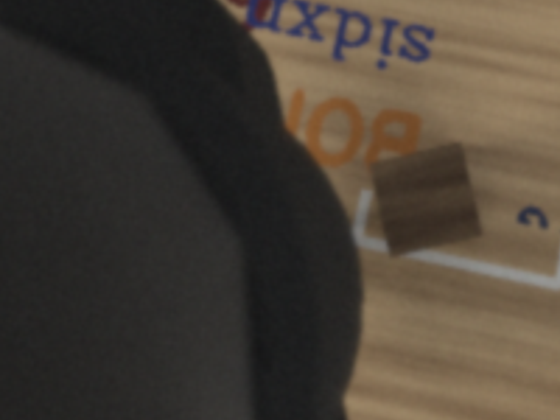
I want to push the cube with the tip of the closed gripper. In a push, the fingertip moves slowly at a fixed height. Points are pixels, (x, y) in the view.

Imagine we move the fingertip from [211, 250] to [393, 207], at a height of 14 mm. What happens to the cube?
It slides along with almost no turn.

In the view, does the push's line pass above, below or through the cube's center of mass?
Through it

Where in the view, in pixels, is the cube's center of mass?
[425, 200]

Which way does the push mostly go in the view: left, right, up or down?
right
